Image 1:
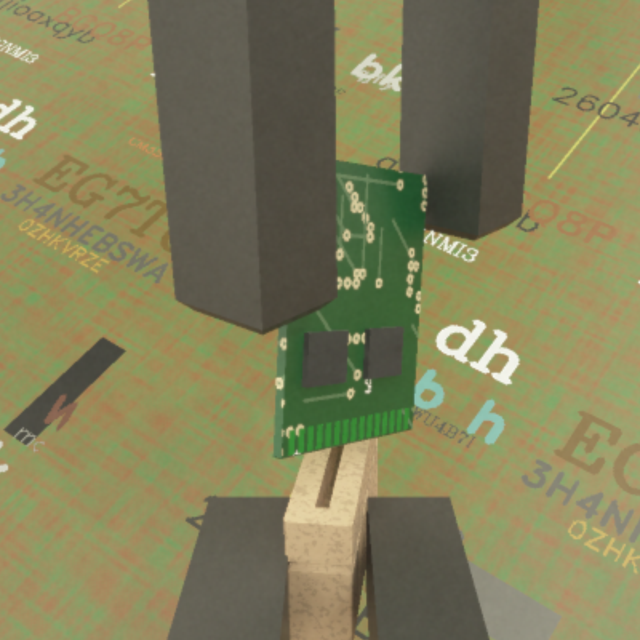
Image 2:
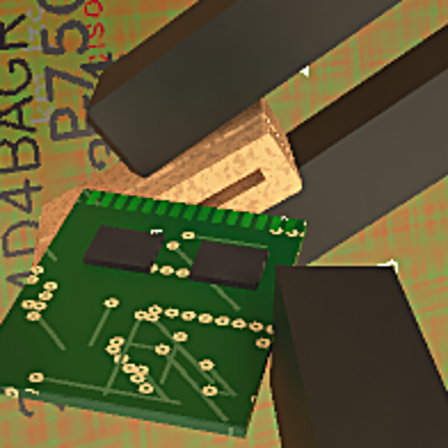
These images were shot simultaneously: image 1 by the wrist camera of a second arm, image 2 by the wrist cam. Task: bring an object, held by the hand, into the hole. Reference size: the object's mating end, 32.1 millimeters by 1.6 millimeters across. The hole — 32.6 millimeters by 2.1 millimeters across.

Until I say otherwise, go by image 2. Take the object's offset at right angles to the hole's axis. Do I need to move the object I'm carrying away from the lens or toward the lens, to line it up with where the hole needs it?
I need to move it away from the lens.

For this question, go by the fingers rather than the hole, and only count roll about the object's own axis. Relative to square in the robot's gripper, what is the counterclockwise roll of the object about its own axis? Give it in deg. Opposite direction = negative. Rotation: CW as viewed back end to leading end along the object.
1

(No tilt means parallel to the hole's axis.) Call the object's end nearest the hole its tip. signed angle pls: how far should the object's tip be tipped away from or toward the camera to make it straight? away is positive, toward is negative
+8°

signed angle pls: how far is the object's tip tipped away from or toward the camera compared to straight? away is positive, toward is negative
-8°

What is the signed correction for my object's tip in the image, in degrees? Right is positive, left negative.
-17°

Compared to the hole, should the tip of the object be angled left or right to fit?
Left.

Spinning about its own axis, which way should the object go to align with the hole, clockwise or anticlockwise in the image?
It should go anticlockwise.

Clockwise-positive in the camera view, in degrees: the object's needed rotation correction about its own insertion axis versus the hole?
-32°

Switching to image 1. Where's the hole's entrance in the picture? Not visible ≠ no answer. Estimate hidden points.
(336, 450)

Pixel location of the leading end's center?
(349, 442)

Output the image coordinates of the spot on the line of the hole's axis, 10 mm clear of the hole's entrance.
(336, 396)

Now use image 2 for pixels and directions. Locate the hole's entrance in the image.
(165, 228)

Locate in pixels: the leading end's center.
(193, 208)

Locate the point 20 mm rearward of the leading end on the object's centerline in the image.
(155, 291)

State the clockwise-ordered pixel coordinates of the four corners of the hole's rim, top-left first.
(67, 276), (259, 168), (266, 179), (74, 287)

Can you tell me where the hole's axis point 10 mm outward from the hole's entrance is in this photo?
(167, 259)

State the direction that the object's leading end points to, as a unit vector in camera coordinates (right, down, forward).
[0.24, -0.43, 0.87]

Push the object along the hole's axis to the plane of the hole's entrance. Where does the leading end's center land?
(192, 193)

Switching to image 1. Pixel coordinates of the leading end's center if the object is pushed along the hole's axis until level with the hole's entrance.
(349, 471)

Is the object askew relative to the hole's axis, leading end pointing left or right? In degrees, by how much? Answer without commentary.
3 degrees left

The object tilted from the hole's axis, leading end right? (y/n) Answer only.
No
